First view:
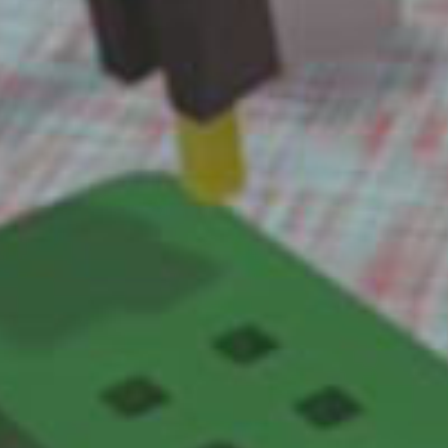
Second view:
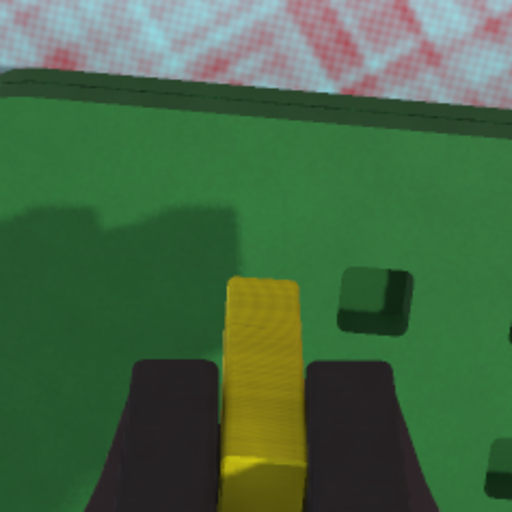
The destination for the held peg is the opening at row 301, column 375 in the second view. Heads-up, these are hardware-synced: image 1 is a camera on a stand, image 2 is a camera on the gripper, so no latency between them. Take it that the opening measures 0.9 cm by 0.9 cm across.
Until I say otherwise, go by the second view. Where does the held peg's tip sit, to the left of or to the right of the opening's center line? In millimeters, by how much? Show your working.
Tip at [261, 308], opening at [375, 301]
Gap along the axis ≈ 20.0 mm
Pushed straight in, it lands at [260, 246]
Its miss has a component of 108.2 px left
Scale that way ≈ 8.08 px/mm
Offset = 108.2 / 8.08 = 13.4 mm
Final answer: 13.4 mm left
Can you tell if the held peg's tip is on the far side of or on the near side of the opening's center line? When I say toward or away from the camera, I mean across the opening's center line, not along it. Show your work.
The second view: tip at [261, 308], opening at [375, 301]
The first view: tip at [214, 188], opening at [244, 344]
Let g be the gap along the axis, d the offset away from the second view's camera, and s the offset to the right in the second view
s ≈ -13.4 mm
In the second view it looks -1.5 mm out along the axis: 0.39 g + 0.92 d + 0.08 s = -1.5
In the first view it looks 25.4 mm out along the axis: 0.81 g - 0.43 d - 0.4 s = 25.4
Solving: g = 20.0 mm, d = -8.9 mm
Final answer: near side
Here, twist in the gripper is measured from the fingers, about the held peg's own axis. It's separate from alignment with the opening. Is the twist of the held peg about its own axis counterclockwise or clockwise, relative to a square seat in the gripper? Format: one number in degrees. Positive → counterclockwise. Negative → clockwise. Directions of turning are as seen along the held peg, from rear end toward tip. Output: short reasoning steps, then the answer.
Across its tip, its midline runs from [225, 306] to [296, 311]
Square in the fingers, that would run from [225, 308] to [296, 308]
So it's rolled about 4° clockwise
Final answer: -4
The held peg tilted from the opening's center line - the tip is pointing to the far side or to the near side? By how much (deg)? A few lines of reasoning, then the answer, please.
Tip at [261, 308]
30 mm back along its center line: [262, 453]
If it were straight, that would be at [262, 433]
The difference has a component of 20.7 px to the far side
At about 9.55 px/mm, that's 20.7 / 9.55 = 2.2 mm
Its rear end leans asin(2.2 / 30) = 4° that way, so its tip points to the near side
Final answer: 4 deg to the near side
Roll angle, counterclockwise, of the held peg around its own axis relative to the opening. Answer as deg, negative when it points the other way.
1
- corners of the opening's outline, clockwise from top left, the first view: [205, 342], [249, 321], [283, 346], [238, 368]
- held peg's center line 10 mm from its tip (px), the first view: [208, 137]
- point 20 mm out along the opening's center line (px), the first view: [240, 240]
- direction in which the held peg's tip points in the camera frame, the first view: [0.08, 0.86, 0.51]
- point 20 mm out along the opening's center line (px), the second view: [388, 369]
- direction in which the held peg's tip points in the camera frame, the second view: [0.03, -0.40, 0.91]
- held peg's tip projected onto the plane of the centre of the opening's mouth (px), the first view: [219, 290]
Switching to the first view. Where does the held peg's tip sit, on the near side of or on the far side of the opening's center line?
far side
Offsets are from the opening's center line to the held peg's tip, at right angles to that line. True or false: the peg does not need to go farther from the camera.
True
